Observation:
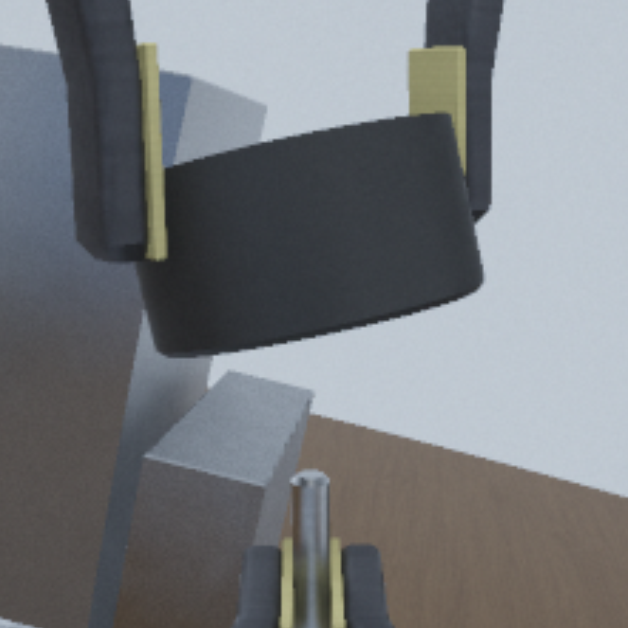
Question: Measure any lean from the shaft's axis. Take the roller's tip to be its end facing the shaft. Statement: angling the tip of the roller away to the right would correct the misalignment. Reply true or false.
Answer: false
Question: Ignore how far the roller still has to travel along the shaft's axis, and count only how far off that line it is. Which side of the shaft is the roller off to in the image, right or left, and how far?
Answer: Right, 1.5 mm
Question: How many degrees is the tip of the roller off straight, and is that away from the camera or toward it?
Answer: 5.9°, toward the camera
